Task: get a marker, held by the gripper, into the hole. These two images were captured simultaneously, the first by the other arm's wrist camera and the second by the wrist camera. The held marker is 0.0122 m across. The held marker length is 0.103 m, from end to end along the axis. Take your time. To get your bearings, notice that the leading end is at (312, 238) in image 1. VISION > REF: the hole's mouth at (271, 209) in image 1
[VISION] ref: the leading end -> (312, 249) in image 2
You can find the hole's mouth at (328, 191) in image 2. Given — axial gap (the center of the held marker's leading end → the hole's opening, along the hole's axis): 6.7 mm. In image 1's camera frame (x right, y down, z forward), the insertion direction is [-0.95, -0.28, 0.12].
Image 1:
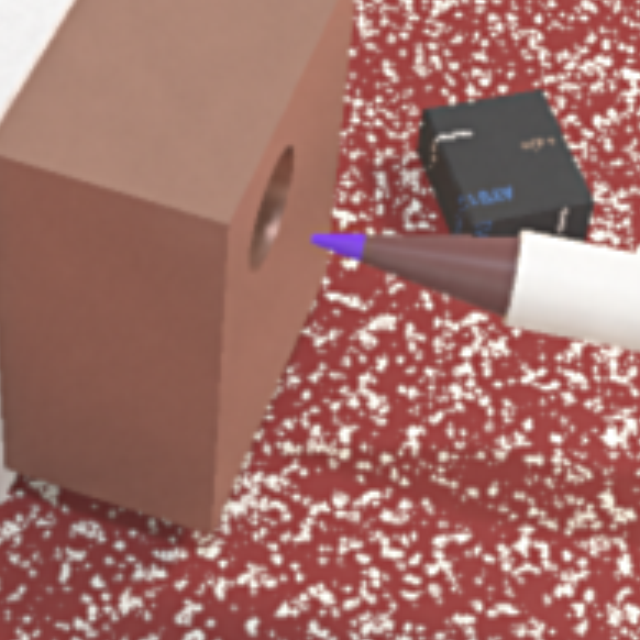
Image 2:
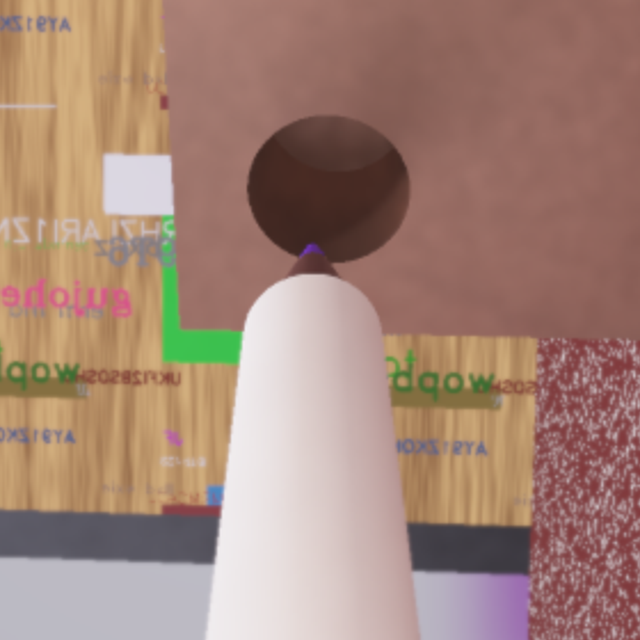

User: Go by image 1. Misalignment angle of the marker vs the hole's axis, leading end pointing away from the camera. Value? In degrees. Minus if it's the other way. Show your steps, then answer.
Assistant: If it were straight, the marker would be seen about 81° from end-on
It's seen about 89° from end-on
Its tail end leans 89 - 81 = 8° away from the camera, so its leading end points toward the camera
=> -8
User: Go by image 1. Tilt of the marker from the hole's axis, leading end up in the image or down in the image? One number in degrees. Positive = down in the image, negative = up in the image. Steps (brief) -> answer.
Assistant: Leading end at (312, 238)
30 mm back along its center line: (541, 283)
If it were straight, that would be at (536, 305)
The difference has a component of 22.5 px up in the image
At about 7.87 px/mm, that's 22.5 / 7.87 = 2.9 mm
Its tail end leans asin(2.9 / 30) = 6° that way, so its leading end points down in the image
=> 6
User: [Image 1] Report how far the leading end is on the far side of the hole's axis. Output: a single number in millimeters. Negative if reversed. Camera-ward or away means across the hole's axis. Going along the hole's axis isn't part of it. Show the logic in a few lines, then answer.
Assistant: Image 1: leading end at (312, 238), hole at (271, 209)
Image 2: leading end at (312, 249), hole at (328, 191)
Let g be the gap along the axis, d the offset away from image 1's camera, and s the offset downward in image 1
s ≈ 2.0 mm
In image 1 it looks 6.0 mm out along the axis: 0.98 g + 0.18 d = 6.0
In image 2 it looks -1.0 mm across the axis (right is positive): 0.72 d + 0.69 s = -1.0
Solving: g = 6.7 mm, d = -3.3 mm
=> -3.3
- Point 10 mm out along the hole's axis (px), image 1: (344, 231)
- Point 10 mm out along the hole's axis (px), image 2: (324, 232)
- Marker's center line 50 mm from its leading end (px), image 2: (313, 456)
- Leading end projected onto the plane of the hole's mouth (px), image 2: (315, 221)
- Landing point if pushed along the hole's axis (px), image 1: (262, 223)
